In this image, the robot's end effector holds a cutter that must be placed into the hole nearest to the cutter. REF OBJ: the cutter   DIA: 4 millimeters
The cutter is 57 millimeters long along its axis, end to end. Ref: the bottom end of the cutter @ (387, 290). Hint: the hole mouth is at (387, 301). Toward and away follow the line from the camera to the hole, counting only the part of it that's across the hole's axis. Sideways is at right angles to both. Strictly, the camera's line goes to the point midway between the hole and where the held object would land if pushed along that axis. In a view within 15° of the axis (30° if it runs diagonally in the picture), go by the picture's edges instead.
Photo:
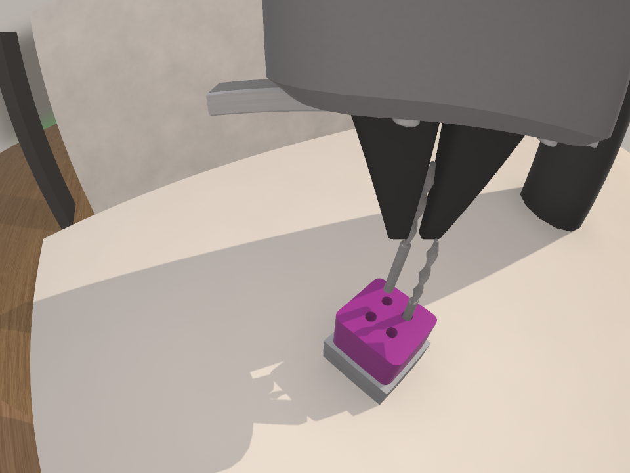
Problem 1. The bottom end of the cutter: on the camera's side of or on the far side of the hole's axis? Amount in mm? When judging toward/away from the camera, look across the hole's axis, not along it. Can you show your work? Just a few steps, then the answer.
Bottom at (387, 290), hole at (387, 301)
Gap along the axis ≈ 10.0 mm
Pushed straight in, it lands at (383, 304)
Its miss has a component of 4.1 px towards the camera
Scale that way ≈ 1.84 px/mm
Offset = 4.1 / 1.84 = 2.2 mm
Final answer: 2.2 mm to the camera's side
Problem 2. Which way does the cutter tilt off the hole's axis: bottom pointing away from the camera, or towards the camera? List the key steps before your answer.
If it were straight, the cutter would be seen about 39° from end-on
It's seen about 43° from end-on
Its rear end leans 43 - 39 = 4° away from the camera, so its bottom points towards the camera
Final answer: towards
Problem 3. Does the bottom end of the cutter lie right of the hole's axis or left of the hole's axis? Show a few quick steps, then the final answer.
Bottom at (387, 290), hole at (387, 301)
Gap along the axis ≈ 10.0 mm
Pushed straight in, it lands at (383, 304)
Its miss has a component of 2.3 px left
Scale that way ≈ 2.28 px/mm
Offset = 2.3 / 2.28 = 1.0 mm
Final answer: left
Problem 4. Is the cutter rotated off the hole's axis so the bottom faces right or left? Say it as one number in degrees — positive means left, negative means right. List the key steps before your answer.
Bottom at (387, 290)
50 mm back along its center line: (426, 183)
If it were straight, that would be at (414, 185)
The difference has a component of 11.4 px right
At about 3.28 px/mm, that's 11.4 / 3.28 = 3.5 mm
Its rear end leans asin(3.5 / 50) = 4° that way, so its bottom points left
Final answer: 4
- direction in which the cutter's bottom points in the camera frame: [-0.09, 0.76, 0.65]
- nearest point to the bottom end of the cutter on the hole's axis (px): (391, 286)
